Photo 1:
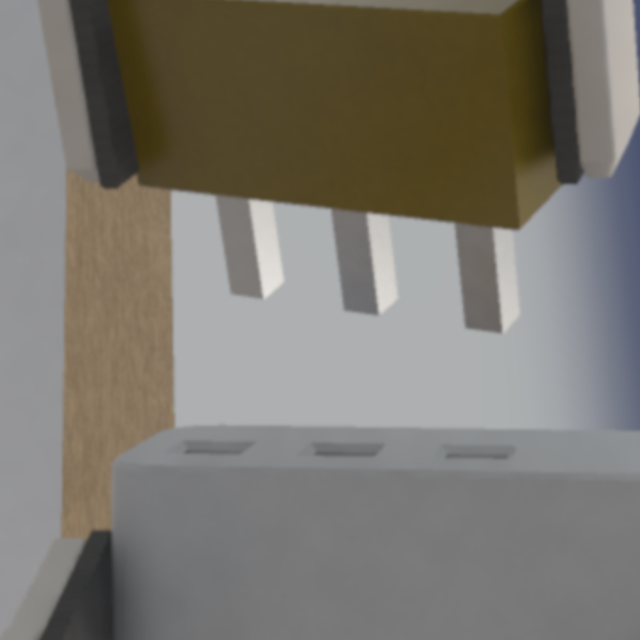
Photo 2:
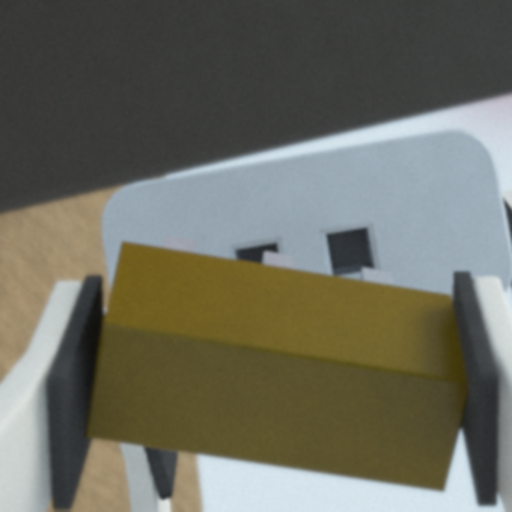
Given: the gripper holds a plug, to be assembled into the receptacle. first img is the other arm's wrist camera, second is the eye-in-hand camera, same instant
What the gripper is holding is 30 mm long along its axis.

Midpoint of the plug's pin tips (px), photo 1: (371, 304)
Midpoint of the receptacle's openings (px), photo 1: (341, 449)
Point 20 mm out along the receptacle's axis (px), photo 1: (340, 225)
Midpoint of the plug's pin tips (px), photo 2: (276, 267)
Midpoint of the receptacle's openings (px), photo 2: (259, 267)
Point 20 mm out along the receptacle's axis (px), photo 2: (254, 281)
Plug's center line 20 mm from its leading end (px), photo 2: (277, 355)
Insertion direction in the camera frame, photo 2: [0.00, 0.13, 0.99]
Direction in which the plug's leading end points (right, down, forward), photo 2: [-0.02, -0.27, 0.96]
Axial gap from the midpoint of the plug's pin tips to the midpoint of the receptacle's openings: 12.9 mm
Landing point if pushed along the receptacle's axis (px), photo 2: (278, 259)
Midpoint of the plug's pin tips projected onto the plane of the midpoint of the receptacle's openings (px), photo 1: (371, 448)

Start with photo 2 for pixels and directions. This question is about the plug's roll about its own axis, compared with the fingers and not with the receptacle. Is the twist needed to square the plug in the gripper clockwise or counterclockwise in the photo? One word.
counterclockwise

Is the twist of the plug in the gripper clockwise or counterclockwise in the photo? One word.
clockwise

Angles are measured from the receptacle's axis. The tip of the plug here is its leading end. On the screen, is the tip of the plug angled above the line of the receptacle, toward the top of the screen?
Yes

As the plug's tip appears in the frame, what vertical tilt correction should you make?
Tip tilted down

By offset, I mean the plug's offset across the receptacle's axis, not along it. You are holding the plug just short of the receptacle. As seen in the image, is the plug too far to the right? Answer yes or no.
Yes

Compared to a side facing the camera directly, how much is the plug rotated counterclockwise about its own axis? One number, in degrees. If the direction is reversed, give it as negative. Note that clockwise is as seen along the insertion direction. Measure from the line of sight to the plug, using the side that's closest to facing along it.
-11

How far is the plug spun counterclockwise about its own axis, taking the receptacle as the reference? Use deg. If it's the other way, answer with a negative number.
-20

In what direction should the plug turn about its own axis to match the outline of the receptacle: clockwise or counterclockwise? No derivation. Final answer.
Counterclockwise

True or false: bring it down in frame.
True

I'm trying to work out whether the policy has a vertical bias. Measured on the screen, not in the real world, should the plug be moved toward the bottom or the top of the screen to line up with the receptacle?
Bottom

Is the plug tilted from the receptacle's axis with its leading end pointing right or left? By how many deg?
1° left
